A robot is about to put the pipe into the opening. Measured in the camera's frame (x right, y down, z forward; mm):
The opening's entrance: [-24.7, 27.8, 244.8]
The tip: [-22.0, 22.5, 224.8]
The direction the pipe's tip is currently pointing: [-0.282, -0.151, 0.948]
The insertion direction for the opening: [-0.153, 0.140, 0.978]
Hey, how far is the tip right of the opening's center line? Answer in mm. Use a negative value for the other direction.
-0.4
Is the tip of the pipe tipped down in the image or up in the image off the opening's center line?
up
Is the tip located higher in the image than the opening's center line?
yes
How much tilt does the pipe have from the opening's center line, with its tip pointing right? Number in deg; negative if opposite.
-8
